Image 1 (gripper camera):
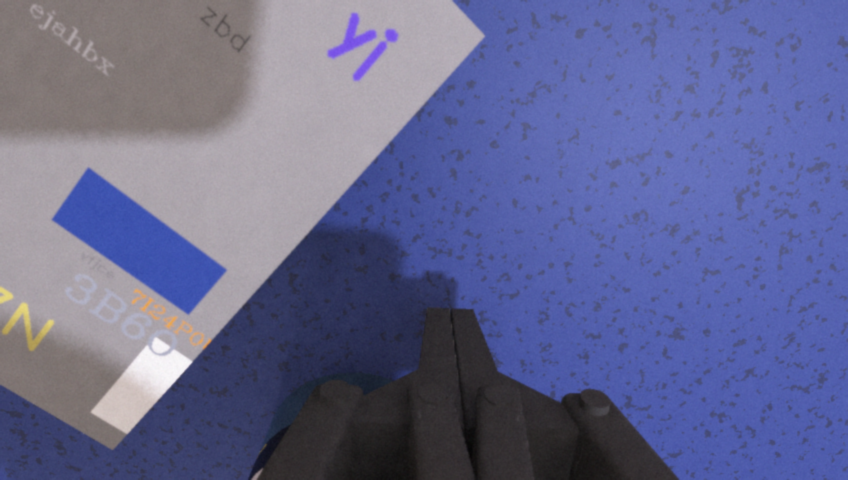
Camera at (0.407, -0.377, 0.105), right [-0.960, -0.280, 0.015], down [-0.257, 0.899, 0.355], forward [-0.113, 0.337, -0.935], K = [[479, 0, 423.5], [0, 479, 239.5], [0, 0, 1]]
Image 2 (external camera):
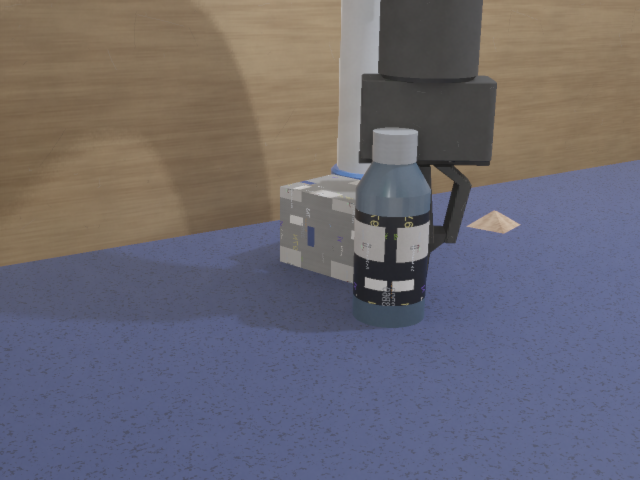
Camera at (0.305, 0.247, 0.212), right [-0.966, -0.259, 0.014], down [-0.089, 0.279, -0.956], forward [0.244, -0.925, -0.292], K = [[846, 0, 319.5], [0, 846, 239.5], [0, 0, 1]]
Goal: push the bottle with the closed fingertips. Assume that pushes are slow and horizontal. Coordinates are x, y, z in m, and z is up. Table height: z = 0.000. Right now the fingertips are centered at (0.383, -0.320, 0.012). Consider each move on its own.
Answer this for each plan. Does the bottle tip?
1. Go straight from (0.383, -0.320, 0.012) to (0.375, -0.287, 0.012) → No
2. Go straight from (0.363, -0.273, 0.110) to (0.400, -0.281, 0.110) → Yes
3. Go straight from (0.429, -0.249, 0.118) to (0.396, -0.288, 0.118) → Yes
